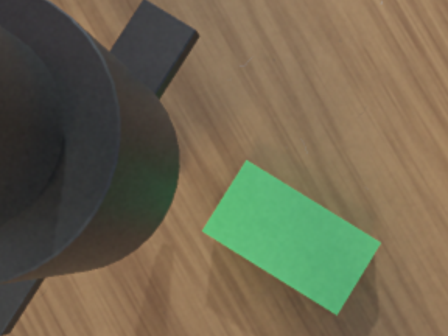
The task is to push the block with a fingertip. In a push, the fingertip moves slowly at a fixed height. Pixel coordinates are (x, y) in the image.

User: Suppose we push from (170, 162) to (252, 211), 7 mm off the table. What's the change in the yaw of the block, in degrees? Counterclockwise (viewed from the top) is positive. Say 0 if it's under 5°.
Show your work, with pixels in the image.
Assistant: In the image, it goes mostly right.
The center of mass is at (292, 237).
The push's line passes through the center of mass.
Pushing right, through the center of mass, slides it with almost no turn.
Answer: 0
